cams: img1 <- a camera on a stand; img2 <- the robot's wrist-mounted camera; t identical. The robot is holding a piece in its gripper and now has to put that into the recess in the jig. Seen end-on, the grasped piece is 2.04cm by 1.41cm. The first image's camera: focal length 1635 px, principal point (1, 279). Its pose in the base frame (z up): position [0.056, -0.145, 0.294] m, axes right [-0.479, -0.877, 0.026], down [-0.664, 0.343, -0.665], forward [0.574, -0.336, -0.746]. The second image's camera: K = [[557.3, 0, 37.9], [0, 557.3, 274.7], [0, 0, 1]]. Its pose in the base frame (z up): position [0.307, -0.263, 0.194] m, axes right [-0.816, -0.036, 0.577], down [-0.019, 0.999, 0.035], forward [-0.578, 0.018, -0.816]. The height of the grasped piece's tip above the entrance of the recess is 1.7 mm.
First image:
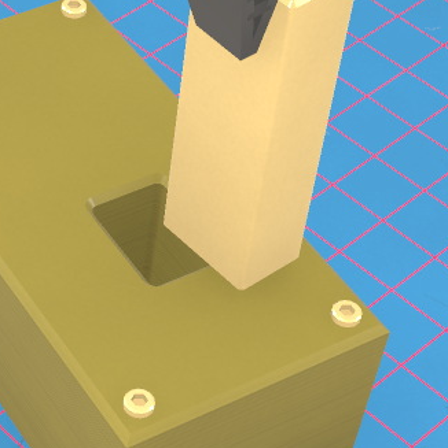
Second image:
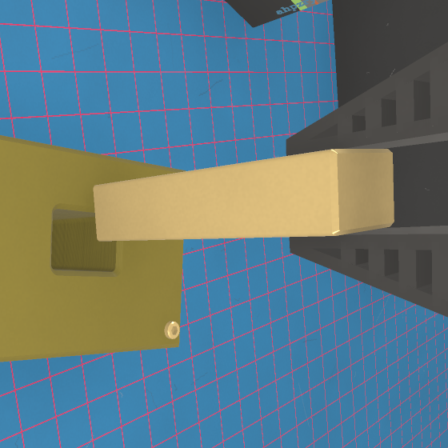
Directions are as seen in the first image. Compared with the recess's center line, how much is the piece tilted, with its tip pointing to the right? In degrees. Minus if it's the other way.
+1
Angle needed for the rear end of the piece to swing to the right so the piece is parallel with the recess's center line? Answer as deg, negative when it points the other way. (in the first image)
+1
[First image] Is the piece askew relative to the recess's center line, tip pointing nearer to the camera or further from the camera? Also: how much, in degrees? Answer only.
nearer, 1 degree
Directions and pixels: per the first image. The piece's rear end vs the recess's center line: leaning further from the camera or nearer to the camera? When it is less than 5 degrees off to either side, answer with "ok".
ok
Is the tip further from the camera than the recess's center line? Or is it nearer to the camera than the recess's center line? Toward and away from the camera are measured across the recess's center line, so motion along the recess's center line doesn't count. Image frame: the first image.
nearer
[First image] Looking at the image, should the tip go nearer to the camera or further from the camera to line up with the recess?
further
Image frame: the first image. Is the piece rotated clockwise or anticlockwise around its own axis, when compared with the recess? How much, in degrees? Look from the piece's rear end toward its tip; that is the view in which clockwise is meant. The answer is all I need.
anticlockwise, 8 degrees
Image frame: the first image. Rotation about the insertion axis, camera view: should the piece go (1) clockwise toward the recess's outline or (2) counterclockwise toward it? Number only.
1
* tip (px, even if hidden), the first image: (230, 242)
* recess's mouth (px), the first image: (157, 228)
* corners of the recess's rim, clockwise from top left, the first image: (89, 203), (161, 176), (227, 253), (153, 283)
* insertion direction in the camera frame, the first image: [-0.03, 0.66, 0.75]
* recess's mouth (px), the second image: (88, 241)
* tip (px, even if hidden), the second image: (123, 211)
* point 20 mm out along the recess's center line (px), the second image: (146, 240)
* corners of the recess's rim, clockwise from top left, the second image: (56, 207), (120, 215), (118, 272), (53, 270)
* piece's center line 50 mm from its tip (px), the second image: (305, 195)
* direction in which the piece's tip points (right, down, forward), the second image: [-0.56, -0.04, 0.83]
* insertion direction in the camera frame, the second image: [-0.58, -0.04, 0.82]
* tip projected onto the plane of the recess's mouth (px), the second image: (118, 211)
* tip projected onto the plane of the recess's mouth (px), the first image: (228, 248)
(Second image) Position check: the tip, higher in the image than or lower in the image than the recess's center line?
higher
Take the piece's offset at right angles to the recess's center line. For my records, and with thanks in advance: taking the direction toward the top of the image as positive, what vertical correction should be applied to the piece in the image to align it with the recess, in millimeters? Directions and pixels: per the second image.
-7 mm
